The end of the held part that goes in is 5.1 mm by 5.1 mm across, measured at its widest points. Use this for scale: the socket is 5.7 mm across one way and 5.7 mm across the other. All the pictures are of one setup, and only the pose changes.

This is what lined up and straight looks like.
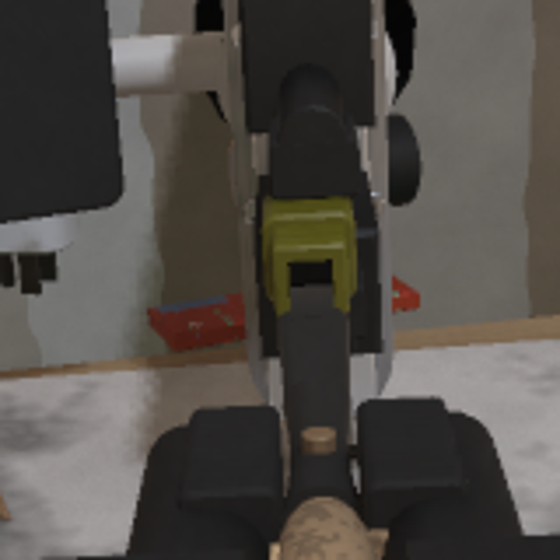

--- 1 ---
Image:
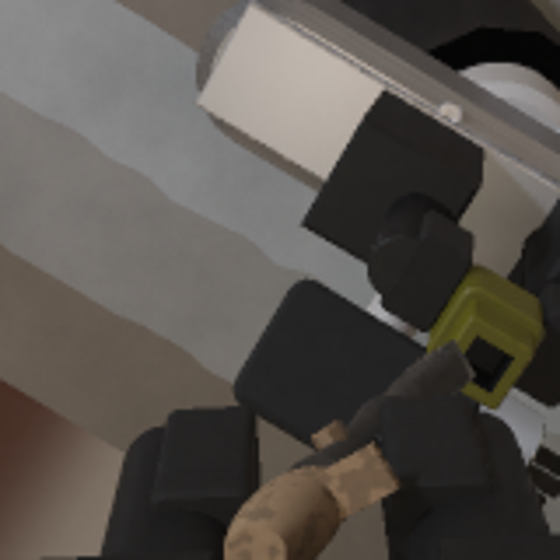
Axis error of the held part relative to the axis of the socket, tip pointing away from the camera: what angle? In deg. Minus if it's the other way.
4.8

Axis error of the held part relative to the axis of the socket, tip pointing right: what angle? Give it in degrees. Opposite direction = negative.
9.5

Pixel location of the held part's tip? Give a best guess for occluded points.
(447, 366)

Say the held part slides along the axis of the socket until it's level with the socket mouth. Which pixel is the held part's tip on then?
(449, 347)

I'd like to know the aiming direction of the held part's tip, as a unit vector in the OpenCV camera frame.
[0.31, -0.22, 0.93]

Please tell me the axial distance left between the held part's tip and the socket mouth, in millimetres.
8.5

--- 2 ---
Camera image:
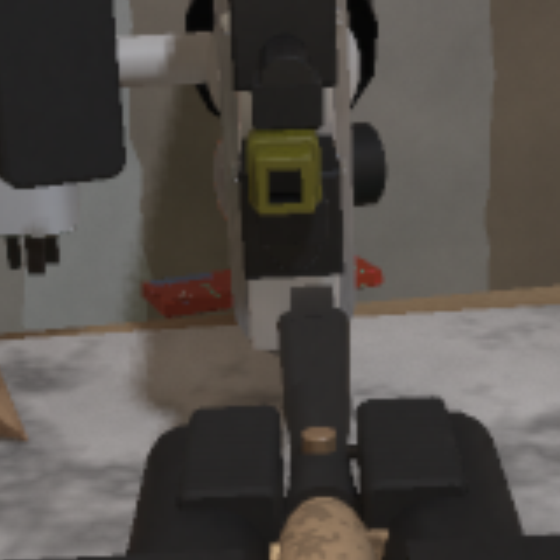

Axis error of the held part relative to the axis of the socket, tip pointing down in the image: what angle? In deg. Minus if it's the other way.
-2.1

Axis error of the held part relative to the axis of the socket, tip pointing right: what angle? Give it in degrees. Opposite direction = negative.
0.8

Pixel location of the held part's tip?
(312, 305)

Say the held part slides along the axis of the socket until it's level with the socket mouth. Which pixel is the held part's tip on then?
(300, 190)

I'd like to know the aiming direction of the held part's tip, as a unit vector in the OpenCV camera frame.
[0.01, -0.39, 0.92]

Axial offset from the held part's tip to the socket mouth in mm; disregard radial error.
Can't tell exactly when looking along the axis: probably 55 to 79 mm. A look from the side would help.

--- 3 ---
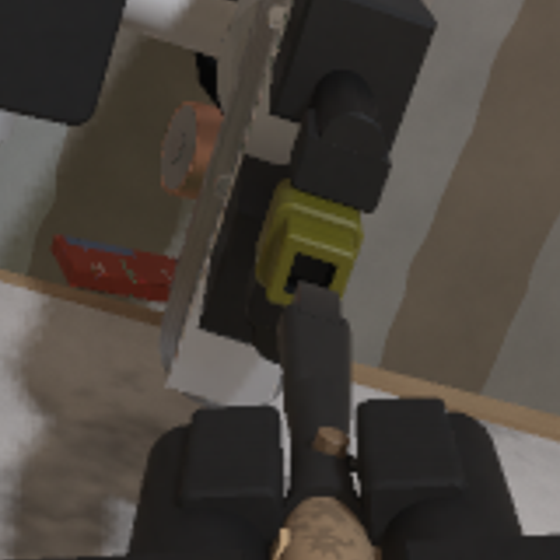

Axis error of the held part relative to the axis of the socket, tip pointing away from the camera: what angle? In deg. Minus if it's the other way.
0.0

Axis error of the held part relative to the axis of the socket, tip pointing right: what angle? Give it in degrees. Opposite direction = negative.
0.0

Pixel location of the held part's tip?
(312, 304)

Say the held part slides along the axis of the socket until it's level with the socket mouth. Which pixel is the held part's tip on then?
(311, 276)

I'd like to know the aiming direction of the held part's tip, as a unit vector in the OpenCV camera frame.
[0.01, -0.39, 0.92]

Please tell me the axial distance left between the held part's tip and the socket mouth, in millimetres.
11.2

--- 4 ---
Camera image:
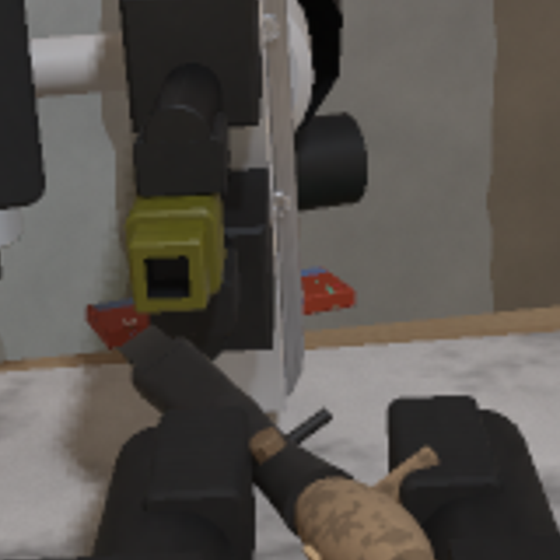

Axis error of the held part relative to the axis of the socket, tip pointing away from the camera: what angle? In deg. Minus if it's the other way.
11.9

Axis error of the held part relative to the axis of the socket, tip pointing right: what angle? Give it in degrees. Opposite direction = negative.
-18.3

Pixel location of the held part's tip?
(145, 352)

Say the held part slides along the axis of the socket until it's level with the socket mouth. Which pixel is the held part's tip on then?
(156, 311)

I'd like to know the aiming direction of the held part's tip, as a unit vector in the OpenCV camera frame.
[-0.35, -0.26, 0.90]

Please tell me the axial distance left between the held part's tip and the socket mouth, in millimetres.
15.0

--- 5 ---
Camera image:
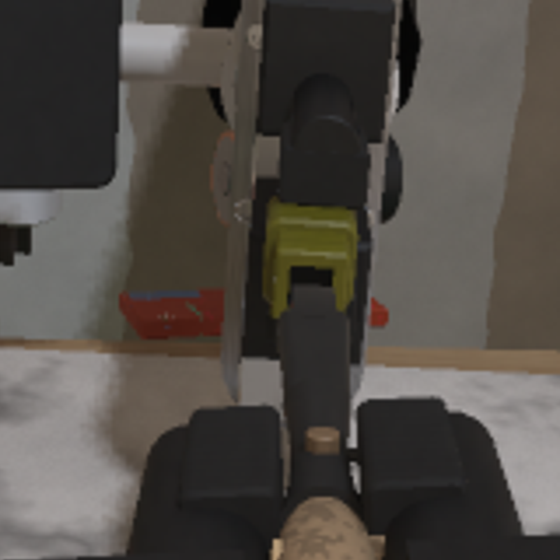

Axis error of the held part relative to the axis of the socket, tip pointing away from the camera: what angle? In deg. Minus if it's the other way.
-0.2

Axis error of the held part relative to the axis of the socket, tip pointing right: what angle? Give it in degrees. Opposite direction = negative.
-0.4

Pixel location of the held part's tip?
(312, 305)

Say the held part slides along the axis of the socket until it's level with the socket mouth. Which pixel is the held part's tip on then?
(311, 276)

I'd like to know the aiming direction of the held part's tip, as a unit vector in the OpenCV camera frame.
[0.01, -0.39, 0.92]

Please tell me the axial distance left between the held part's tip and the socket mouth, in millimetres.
11.5

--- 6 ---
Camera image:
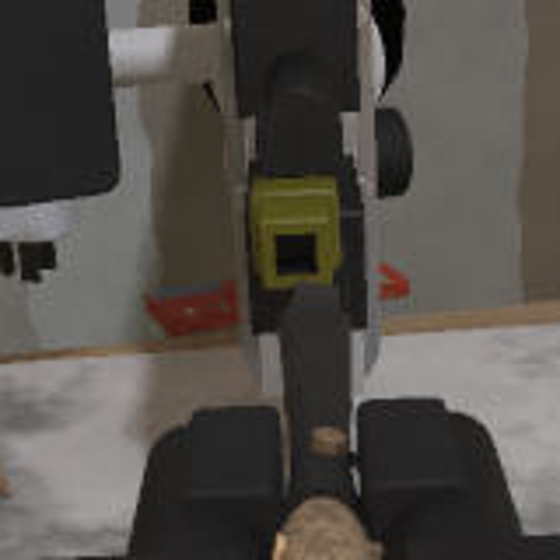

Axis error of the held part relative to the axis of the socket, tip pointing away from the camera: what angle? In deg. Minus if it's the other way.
-0.4

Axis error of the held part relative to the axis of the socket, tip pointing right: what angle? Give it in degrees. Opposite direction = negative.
0.2

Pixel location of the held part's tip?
(313, 302)

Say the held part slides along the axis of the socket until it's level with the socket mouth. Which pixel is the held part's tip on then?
(311, 254)

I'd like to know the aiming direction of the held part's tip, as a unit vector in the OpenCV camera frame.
[0.01, -0.40, 0.92]

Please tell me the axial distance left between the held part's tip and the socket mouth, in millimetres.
20.0

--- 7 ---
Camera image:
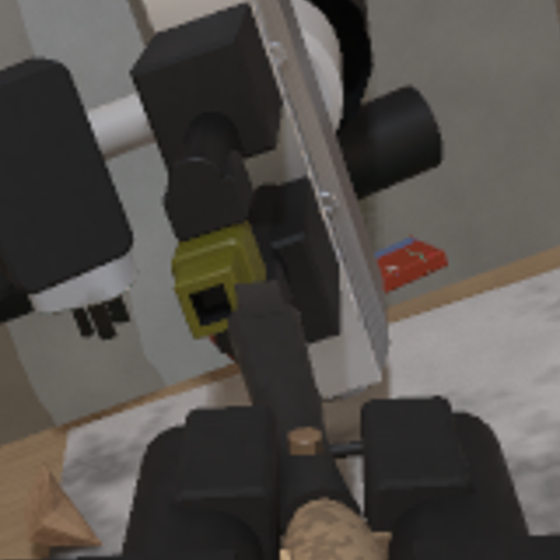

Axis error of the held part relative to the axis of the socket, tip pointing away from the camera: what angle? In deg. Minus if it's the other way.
1.9

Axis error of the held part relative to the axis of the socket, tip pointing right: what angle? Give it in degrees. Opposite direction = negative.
-8.1

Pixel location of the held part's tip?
(257, 301)

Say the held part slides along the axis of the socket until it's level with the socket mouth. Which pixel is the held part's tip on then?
(270, 203)

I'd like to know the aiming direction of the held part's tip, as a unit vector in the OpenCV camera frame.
[-0.11, -0.40, 0.91]

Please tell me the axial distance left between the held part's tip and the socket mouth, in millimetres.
42.9
